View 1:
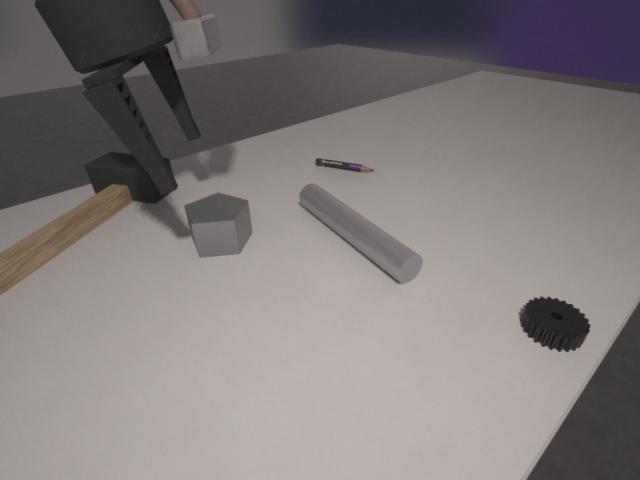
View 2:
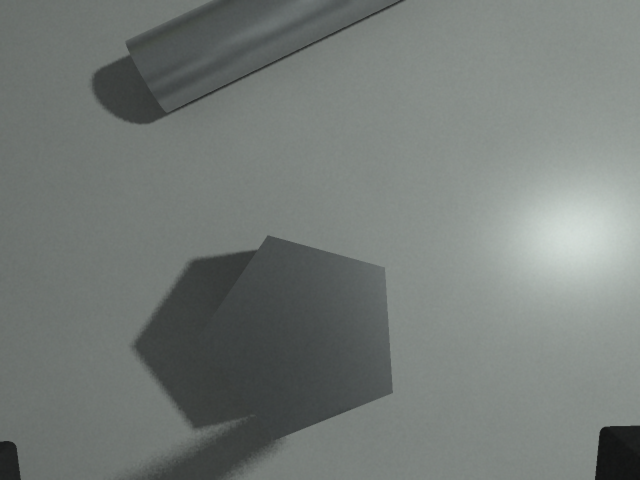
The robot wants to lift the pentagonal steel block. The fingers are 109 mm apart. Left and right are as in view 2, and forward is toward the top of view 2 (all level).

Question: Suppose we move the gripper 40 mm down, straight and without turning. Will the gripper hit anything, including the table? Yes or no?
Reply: No
